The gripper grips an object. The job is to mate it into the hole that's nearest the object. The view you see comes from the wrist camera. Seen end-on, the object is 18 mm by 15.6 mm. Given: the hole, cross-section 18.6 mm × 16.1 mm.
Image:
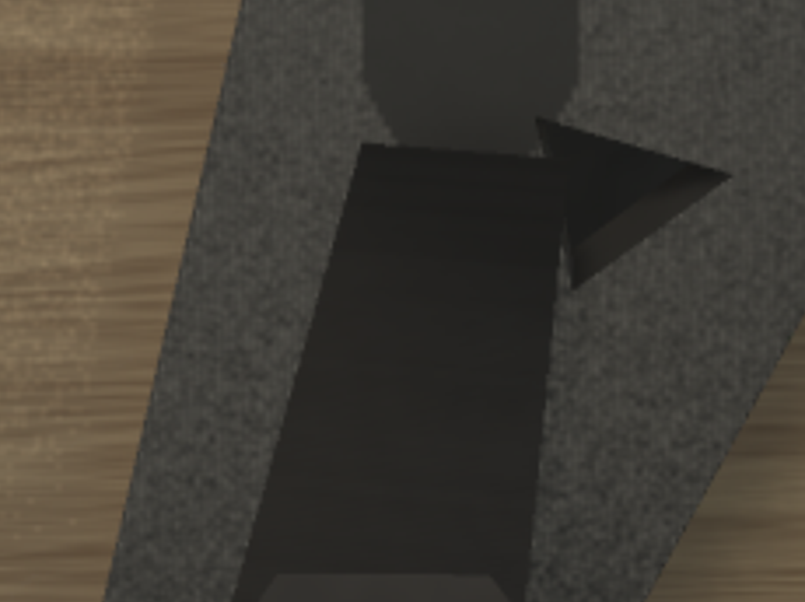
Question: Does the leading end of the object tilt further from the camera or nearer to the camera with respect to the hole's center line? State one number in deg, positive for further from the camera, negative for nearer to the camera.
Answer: -4

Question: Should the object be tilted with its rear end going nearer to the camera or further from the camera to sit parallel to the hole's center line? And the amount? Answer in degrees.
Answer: nearer, 4°

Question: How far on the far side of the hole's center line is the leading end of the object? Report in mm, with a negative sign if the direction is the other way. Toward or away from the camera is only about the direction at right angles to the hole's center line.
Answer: -1.9

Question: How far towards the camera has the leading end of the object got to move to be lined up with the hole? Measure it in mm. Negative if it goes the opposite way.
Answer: -1.9

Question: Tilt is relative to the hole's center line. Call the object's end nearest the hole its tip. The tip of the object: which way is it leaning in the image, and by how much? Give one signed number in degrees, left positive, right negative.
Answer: -4°

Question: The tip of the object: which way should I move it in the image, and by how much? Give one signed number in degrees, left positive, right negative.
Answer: 4°

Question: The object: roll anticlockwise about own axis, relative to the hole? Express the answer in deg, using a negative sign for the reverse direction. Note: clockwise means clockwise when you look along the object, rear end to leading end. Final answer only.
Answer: +15

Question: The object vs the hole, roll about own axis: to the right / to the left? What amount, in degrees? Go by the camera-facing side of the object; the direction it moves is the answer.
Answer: left, 15°

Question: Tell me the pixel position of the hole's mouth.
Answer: [613, 196]

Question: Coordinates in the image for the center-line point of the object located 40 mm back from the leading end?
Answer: [402, 526]

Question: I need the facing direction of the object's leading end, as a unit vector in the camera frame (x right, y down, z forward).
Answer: [0.14, -0.68, 0.72]

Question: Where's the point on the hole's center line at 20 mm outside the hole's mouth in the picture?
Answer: [622, 323]

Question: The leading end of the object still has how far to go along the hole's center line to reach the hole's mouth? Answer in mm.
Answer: 3.9 mm

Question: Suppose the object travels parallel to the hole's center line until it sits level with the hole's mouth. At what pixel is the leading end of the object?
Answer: [464, 179]

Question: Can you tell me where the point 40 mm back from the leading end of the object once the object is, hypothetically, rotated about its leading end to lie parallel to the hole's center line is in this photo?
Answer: [439, 499]

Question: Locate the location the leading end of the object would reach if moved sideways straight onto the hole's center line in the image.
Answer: [614, 218]
